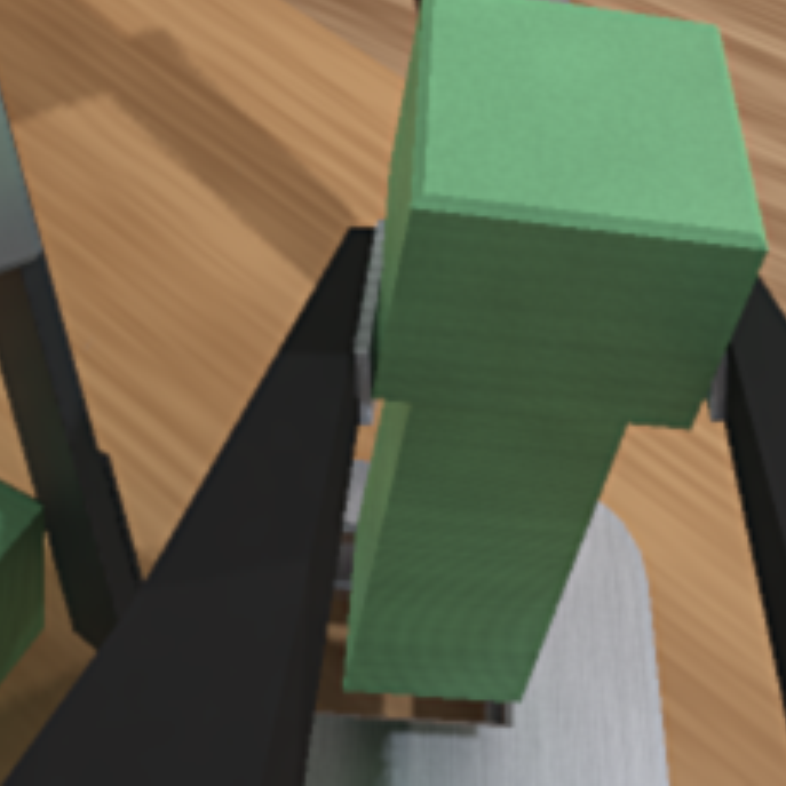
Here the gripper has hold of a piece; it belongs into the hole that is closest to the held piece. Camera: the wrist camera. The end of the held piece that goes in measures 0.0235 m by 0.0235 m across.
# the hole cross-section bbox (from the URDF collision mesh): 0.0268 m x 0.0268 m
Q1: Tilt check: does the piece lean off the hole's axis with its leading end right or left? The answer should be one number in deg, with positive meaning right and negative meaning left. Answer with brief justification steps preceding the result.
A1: Leading end at (435, 610)
50 mm back along its center line: (501, 382)
If it were straight, that would be at (501, 382)
The difference has a component of 0.1 px right
At about 8.52 px/mm, that's 0.1 / 8.52 = 0.0 mm
Its upper end leans asin(0.0 / 50) = 0° that way
Final answer: 0
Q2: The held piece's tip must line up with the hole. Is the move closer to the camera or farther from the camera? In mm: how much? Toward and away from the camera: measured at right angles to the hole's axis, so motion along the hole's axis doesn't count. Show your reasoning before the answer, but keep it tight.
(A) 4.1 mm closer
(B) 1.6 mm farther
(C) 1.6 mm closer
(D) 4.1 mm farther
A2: Leading end at (435, 610), hole at (414, 619)
Gap along the axis ≈ 11.0 mm
Pushed straight in, it lands at (423, 651)
Its miss has a component of 28.0 px closer to the camera
Scale that way ≈ 6.77 px/mm
Offset = 28.0 / 6.77 = 4.1 mm
Final answer: D
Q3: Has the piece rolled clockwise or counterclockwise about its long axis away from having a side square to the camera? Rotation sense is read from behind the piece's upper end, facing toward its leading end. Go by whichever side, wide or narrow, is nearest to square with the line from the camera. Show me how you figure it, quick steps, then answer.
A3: Across its leading end, its midline runs from (350, 603) to (519, 616)
Square to the camera, that would run from (354, 584) to (516, 636)
So it's rolled about 14° counterclockwise
Final answer: counterclockwise
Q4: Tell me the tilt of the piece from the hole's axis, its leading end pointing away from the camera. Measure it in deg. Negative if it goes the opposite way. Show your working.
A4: If it were straight, the piece would be seen about 30° from end-on
It's seen about 30° from end-on
Its upper end leans 30 - 30 = 0°
Final answer: 0
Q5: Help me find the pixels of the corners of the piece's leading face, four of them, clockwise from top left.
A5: (356, 525), (517, 538), (520, 702), (342, 690)
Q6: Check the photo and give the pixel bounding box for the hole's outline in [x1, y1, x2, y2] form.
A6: [312, 526, 506, 720]
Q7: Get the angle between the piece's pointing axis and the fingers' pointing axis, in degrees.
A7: 74°
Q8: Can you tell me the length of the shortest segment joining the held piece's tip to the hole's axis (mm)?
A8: 4.8 mm
